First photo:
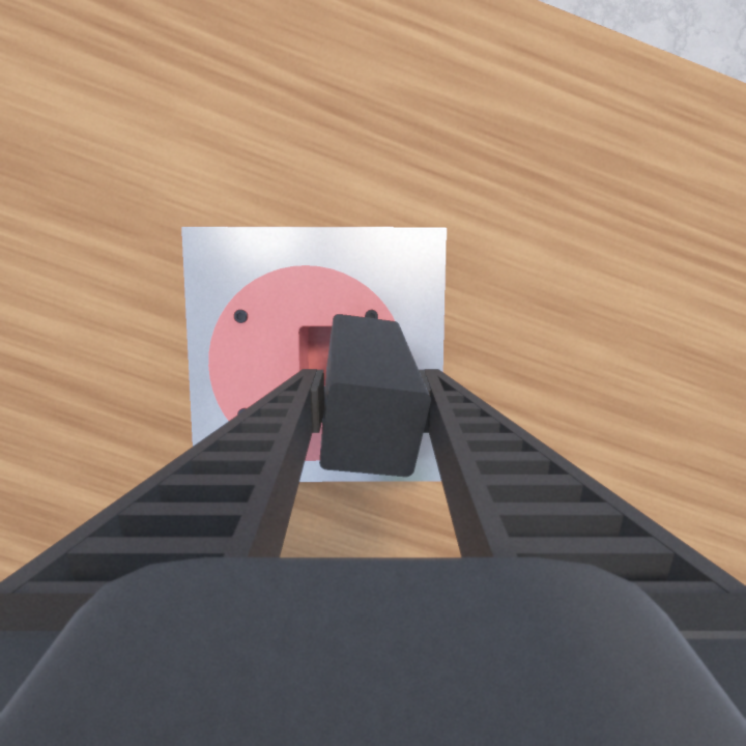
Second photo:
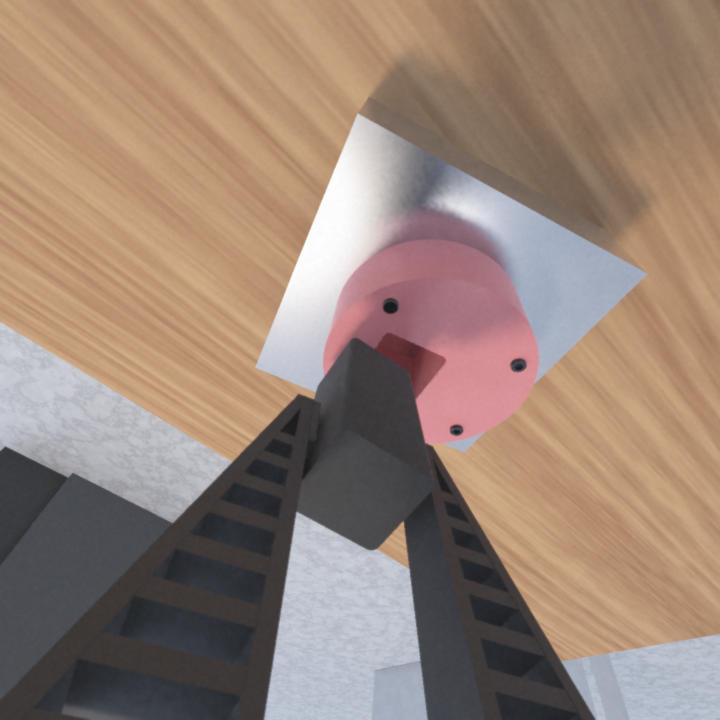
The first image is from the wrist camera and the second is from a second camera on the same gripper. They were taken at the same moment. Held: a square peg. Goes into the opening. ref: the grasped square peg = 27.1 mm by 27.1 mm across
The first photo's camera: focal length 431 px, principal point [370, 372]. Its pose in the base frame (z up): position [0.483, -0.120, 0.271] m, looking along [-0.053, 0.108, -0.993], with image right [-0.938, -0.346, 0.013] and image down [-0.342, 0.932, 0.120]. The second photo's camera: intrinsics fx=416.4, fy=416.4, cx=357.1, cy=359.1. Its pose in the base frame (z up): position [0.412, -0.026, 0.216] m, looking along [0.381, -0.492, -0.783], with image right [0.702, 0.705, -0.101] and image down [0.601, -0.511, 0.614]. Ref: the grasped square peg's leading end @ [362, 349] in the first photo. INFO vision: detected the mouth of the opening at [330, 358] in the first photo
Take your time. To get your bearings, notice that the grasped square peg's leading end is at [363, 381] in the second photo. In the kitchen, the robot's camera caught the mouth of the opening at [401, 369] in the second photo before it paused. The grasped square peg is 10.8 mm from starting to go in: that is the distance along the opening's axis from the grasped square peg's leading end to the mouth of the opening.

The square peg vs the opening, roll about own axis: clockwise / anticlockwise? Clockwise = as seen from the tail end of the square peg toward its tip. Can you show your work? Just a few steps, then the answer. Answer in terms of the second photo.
Across its tip, its midline runs from [333, 363] to [391, 399]
Matched to the opening, that would run from [331, 367] to [394, 395]
So it's rolled about 8° clockwise
So: clockwise
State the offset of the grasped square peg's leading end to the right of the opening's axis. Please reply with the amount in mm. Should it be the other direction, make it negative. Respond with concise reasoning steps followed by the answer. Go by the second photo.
Tip at [363, 381], opening at [401, 369]
Gap along the axis ≈ 10.8 mm
Pushed straight in, it lands at [365, 364]
Its miss has a component of 35.9 px to the left
Scale that way ≈ 2.46 px/mm
Offset = 35.9 / 2.46 = 14.6 mm
So: -14.6
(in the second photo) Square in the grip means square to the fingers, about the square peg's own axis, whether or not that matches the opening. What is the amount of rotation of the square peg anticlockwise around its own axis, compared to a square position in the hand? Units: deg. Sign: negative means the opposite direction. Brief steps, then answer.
Across its tip, its midline runs from [333, 363] to [391, 399]
Square in the fingers, that would run from [331, 367] to [394, 395]
So it's rolled about 9° clockwise
So: -9
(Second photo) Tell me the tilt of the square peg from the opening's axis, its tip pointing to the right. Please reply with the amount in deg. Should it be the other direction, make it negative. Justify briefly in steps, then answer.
Tip at [363, 381]
50 mm back along its center line: [360, 457]
If it were straight, that would be at [347, 493]
The difference has a component of 11.4 px to the right
At about 3.51 px/mm, that's 11.4 / 3.51 = 3.2 mm
Its tail end leans asin(3.2 / 50) = 4° that way, so its tip points to the left
So: -4
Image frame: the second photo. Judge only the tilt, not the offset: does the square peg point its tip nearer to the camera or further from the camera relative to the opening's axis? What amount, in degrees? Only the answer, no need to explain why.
further, 16°
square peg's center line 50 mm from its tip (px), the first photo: [370, 406]
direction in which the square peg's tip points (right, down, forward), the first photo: [-0.06, -0.40, 0.92]
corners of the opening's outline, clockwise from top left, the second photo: [386, 331], [448, 359], [413, 403], [356, 379]
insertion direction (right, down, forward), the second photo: [0.10, -0.61, 0.78]
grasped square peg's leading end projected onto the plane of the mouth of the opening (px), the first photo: [362, 347]
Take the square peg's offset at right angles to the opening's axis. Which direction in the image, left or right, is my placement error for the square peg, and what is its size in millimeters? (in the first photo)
Right, 14.0 mm
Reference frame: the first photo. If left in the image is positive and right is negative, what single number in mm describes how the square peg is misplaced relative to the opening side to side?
-14.0 mm
